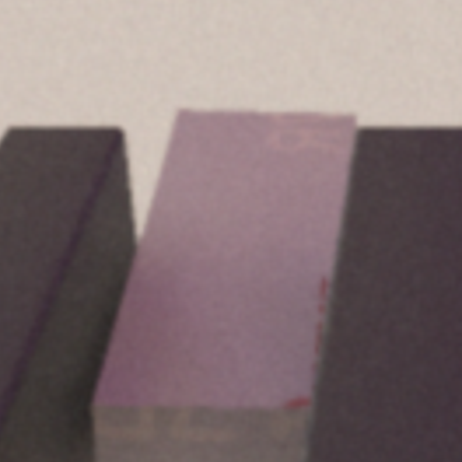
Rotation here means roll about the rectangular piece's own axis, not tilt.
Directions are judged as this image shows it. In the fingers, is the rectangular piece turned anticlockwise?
No
